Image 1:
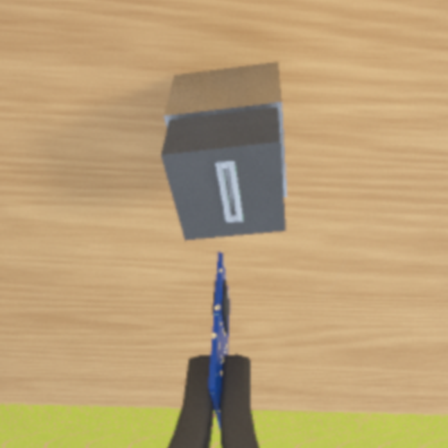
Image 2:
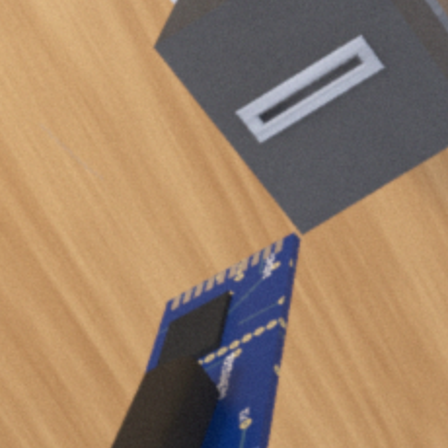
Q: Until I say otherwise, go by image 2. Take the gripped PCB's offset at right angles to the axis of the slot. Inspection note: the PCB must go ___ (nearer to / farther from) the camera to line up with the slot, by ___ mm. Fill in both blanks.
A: Nearer to, 5 mm
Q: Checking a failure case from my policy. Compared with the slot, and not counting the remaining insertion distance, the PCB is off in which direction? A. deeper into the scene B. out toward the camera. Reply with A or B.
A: A
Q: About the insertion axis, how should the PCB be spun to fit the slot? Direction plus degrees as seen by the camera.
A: CCW 3°
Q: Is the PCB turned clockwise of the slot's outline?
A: Yes.
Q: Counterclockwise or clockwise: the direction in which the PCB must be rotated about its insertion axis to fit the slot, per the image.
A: counterclockwise
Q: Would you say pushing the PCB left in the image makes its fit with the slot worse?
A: Yes
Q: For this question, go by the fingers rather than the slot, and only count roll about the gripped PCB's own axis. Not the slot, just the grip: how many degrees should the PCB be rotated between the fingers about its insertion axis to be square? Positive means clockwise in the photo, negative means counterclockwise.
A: 3°
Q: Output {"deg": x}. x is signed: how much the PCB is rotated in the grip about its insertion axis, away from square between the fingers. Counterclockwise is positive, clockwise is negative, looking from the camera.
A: {"deg": 3}
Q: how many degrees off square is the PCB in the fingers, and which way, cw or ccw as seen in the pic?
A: 3° ccw
